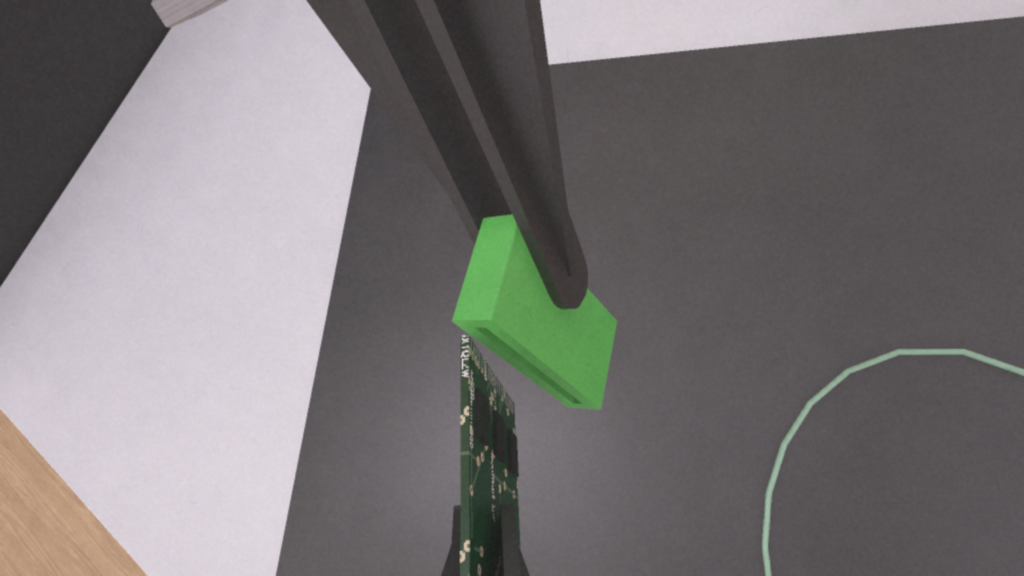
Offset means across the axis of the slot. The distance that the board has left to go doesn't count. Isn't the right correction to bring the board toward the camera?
Yes
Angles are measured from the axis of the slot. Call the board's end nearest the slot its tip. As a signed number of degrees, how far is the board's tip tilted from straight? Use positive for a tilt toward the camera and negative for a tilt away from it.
-6.4°
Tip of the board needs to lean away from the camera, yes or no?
No
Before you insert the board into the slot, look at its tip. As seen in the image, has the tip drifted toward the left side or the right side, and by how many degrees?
The left side, 15.4 degrees
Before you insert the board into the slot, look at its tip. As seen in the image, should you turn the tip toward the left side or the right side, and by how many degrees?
The right side, 15.4 degrees
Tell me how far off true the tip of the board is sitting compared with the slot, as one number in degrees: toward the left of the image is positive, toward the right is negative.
15.4°
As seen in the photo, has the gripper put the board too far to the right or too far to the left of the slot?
It has put it too far to the left.
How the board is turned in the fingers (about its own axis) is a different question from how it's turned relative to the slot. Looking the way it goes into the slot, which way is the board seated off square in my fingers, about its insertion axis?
Counterclockwise
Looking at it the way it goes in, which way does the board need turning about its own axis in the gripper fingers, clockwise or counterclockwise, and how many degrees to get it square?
14.7° clockwise
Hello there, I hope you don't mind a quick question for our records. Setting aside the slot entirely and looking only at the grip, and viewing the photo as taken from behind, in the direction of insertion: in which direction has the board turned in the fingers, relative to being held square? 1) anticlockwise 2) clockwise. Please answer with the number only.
1
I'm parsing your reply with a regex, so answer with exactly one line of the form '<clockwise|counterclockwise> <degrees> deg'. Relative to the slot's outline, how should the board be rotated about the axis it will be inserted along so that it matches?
counterclockwise 18.7 deg
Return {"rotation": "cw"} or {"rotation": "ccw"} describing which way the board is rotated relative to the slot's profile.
{"rotation": "cw"}
